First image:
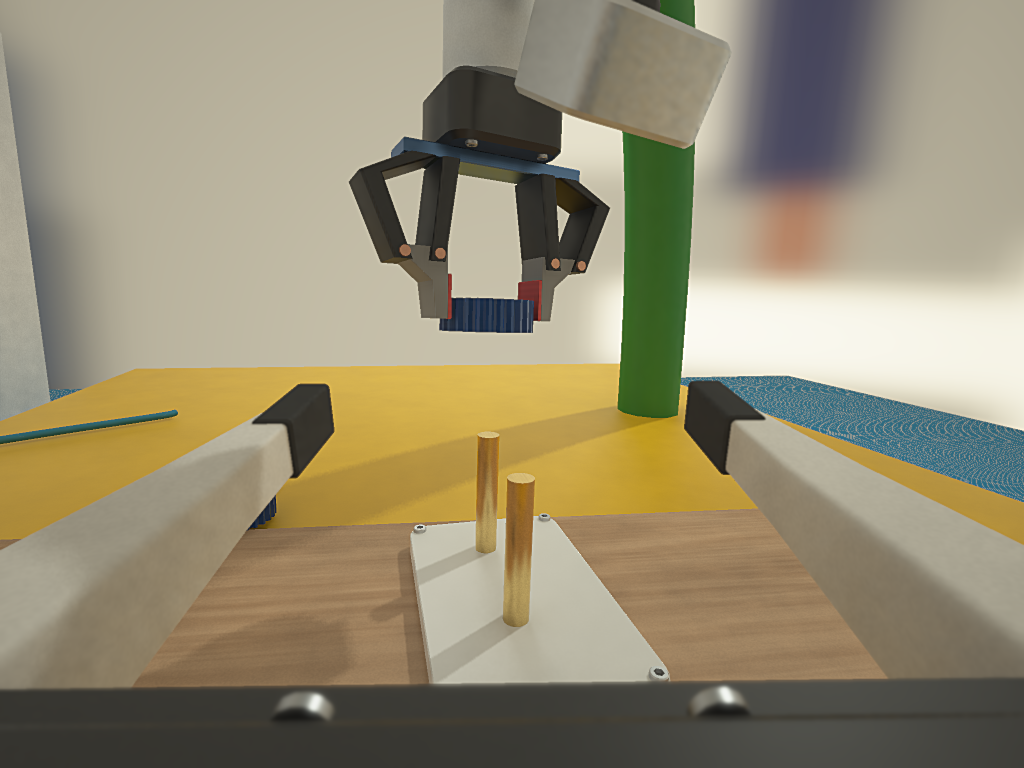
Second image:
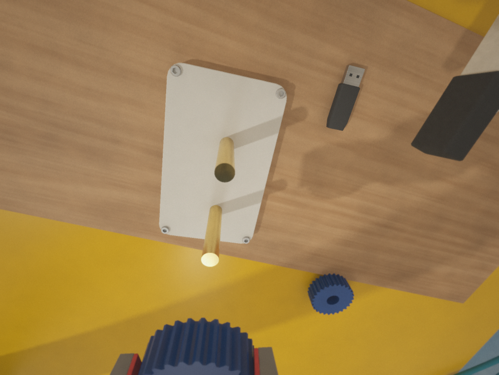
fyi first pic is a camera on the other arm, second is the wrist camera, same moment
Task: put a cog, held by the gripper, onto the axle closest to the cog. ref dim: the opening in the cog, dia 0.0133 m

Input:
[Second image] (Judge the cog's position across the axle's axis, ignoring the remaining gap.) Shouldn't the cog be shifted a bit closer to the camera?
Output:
Yes
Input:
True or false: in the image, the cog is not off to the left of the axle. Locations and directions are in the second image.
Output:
True
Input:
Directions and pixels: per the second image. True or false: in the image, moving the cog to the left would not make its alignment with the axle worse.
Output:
True
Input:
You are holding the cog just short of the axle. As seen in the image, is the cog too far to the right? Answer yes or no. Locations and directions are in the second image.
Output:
Yes
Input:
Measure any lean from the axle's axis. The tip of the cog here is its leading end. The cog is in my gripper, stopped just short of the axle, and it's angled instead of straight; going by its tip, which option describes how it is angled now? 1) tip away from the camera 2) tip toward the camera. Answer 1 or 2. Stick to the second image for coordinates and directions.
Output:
2
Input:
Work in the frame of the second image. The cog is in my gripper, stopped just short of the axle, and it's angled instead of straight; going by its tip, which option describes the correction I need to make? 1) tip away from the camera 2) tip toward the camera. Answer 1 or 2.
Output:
1
